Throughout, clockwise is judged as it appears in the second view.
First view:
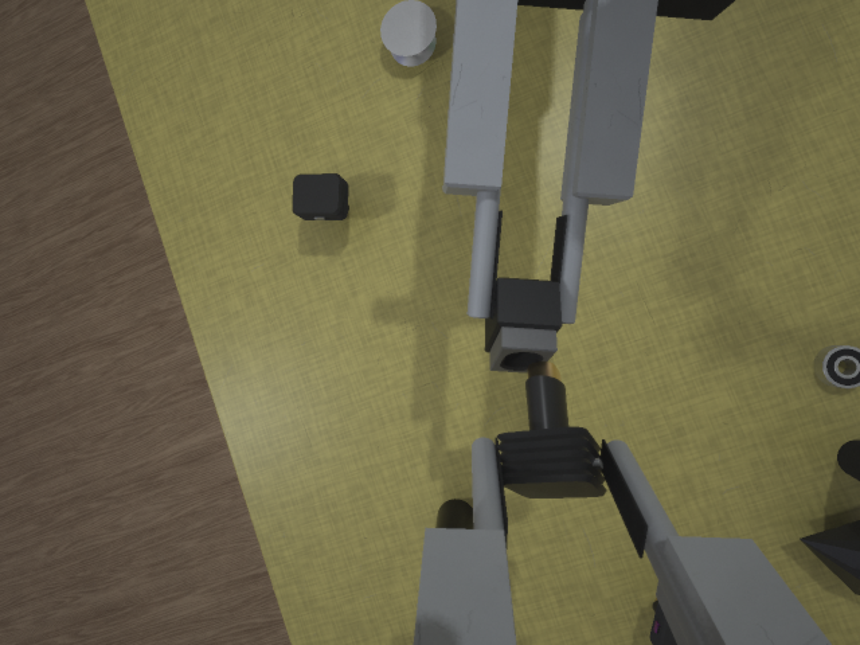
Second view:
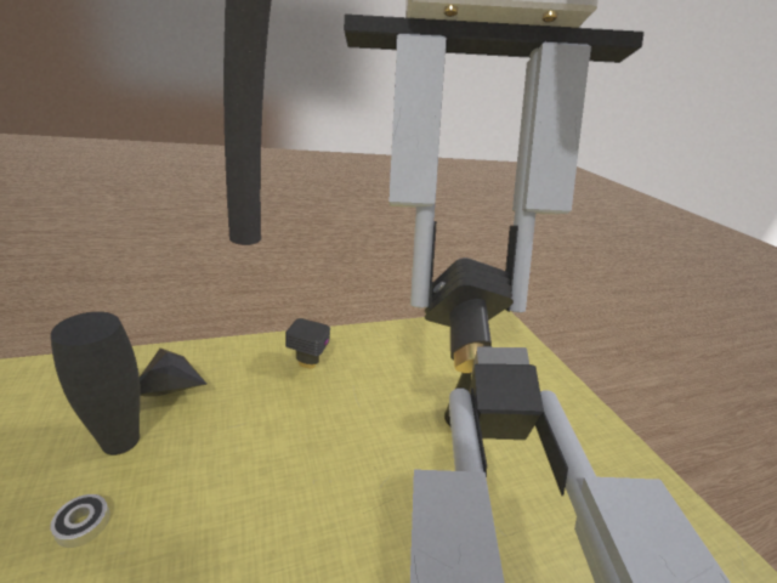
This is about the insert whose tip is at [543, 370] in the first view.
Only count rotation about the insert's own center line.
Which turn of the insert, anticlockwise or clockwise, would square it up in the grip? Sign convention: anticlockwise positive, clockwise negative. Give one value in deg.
24
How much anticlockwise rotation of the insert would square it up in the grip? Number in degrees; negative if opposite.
24
